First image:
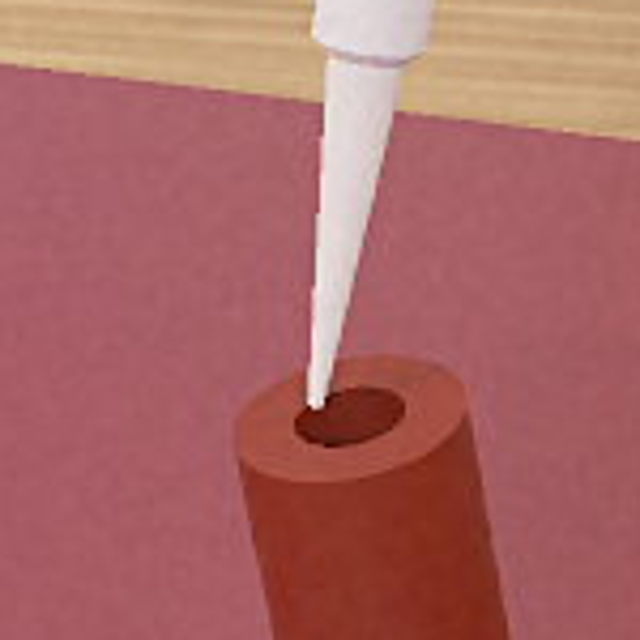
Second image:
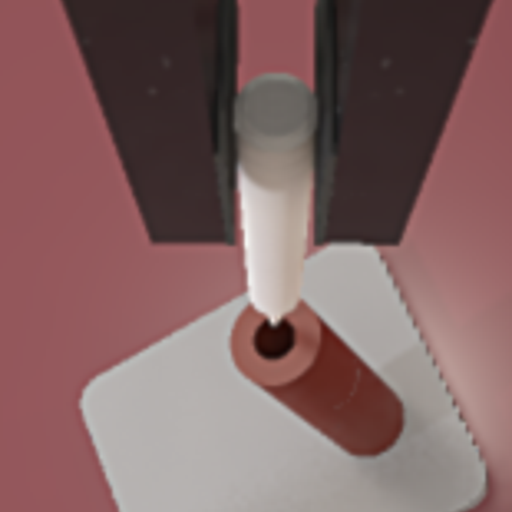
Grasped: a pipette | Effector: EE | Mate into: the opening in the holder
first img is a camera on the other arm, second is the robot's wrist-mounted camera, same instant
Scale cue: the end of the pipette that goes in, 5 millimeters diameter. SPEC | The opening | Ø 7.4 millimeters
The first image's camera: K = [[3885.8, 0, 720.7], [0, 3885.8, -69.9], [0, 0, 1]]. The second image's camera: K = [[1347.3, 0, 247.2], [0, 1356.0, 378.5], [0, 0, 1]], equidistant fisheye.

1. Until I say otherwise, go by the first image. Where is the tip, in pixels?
[315, 404]

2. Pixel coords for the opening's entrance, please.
[349, 416]

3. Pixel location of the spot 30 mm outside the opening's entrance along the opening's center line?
[269, 1]

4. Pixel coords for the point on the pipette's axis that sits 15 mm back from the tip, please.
[348, 184]

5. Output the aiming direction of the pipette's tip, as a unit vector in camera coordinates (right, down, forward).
[-0.16, 0.97, 0.20]

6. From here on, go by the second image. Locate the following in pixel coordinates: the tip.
[274, 321]

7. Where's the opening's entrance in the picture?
[274, 338]

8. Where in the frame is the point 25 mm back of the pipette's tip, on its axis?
[274, 289]

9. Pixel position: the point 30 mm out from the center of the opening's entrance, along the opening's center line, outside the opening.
[204, 277]

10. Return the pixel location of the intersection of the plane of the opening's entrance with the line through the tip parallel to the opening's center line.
[275, 322]

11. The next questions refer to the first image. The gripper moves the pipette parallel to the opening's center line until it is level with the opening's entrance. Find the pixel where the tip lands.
[316, 408]

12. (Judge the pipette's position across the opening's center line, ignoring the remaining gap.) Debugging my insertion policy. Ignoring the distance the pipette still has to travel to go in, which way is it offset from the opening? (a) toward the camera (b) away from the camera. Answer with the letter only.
b

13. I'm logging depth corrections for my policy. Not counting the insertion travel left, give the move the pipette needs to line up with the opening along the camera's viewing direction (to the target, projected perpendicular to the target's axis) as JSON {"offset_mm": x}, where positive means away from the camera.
{"offset_mm": -2}

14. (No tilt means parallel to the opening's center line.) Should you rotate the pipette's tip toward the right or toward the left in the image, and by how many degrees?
Toward the right, 18.4°

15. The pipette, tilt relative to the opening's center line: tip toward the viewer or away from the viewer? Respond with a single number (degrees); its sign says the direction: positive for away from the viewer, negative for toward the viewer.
-9.7

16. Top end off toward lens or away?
away
